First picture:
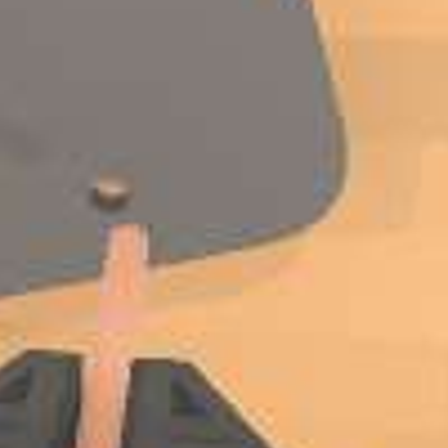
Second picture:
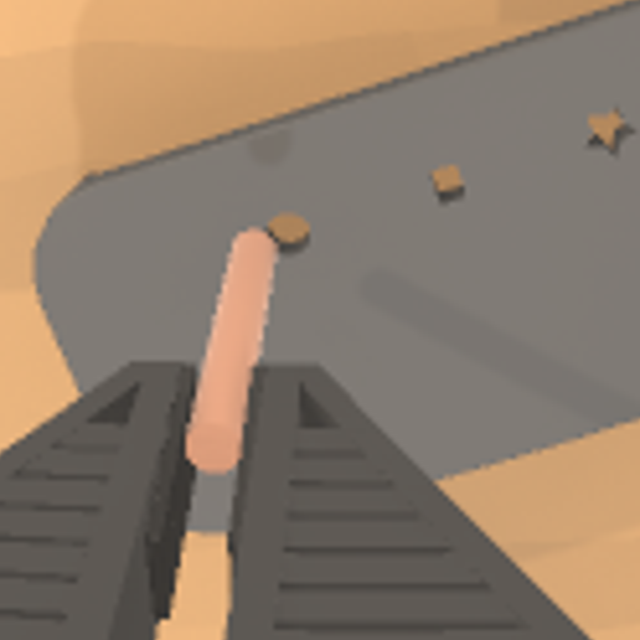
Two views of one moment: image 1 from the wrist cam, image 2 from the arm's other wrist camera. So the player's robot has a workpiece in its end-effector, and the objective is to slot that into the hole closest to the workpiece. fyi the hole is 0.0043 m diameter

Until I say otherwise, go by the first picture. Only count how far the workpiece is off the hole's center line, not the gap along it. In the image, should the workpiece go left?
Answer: Yes

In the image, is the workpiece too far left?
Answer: No
